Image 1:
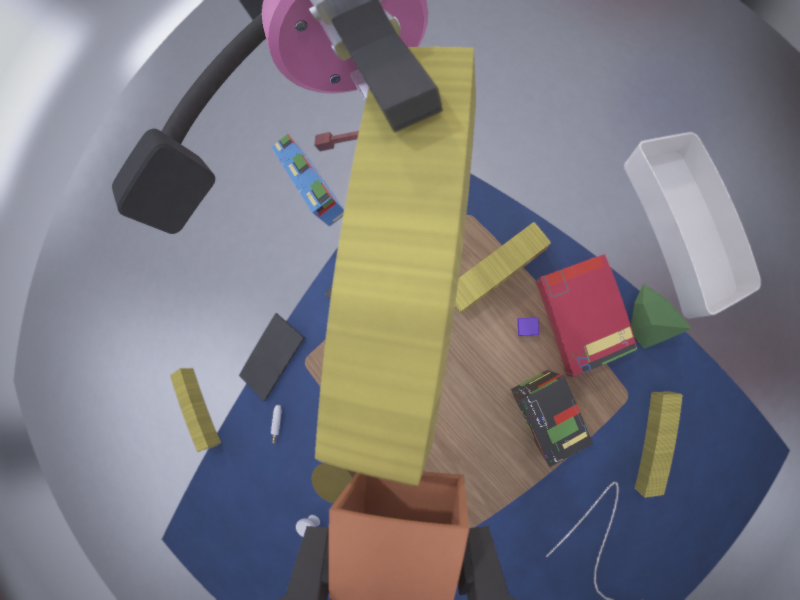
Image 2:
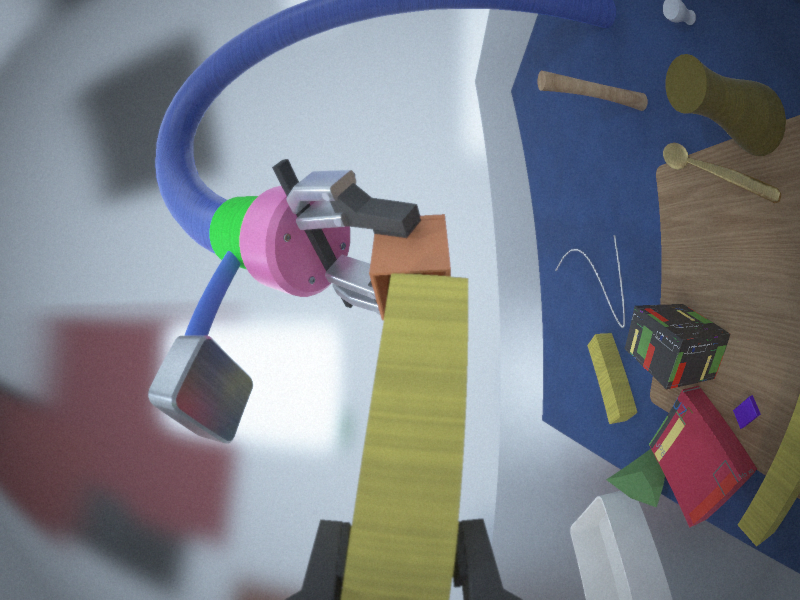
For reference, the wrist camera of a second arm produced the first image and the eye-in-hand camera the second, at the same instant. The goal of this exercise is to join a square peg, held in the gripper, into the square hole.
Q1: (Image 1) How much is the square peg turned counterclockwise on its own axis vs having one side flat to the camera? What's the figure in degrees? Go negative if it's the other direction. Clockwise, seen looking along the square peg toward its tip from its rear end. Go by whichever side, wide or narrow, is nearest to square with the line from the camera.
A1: -12
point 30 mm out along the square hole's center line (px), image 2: (412, 356)

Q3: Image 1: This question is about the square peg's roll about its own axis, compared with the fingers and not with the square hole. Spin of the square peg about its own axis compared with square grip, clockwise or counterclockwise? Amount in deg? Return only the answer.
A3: counterclockwise, 3°
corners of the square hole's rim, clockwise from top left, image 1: (367, 466), (458, 476), (460, 524), (339, 507)

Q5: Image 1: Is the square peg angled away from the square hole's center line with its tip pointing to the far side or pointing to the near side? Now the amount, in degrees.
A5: far side, 6°

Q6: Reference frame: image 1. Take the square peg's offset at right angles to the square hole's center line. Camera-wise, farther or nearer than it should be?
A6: Farther

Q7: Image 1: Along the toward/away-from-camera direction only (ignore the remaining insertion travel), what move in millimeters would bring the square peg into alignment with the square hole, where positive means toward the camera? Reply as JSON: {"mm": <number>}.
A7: {"mm": 9}

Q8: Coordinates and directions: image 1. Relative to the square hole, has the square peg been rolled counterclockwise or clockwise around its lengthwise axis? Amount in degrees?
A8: clockwise, 4°

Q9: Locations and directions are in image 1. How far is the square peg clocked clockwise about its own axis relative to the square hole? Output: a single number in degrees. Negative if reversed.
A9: +4
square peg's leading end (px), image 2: (429, 295)
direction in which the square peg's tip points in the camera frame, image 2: [0.12, -0.82, 0.56]
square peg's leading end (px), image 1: (379, 455)
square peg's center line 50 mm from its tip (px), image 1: (402, 288)
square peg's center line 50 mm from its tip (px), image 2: (418, 417)
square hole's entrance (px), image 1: (406, 492)

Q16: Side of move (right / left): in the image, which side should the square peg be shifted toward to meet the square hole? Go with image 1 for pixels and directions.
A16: Right

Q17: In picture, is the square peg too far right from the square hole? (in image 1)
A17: No
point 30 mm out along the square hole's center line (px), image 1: (416, 390)
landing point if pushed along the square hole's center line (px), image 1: (377, 477)

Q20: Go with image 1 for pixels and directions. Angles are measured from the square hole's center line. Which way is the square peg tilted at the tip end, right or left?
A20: Left

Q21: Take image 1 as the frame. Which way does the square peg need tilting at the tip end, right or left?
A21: Right
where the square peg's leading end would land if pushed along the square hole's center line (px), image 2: (428, 281)
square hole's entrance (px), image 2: (413, 297)

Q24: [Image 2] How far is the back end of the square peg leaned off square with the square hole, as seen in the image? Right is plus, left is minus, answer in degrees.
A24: -5°

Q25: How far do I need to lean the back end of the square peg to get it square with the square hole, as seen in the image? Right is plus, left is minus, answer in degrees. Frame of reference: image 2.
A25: 5°
